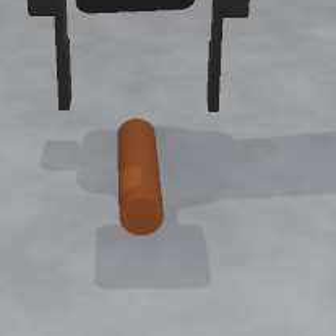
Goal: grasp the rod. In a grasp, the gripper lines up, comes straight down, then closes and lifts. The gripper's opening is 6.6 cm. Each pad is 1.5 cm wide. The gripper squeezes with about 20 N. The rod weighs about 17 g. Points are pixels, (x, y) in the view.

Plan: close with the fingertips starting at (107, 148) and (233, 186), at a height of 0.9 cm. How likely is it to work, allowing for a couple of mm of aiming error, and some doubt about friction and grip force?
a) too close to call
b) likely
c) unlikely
a
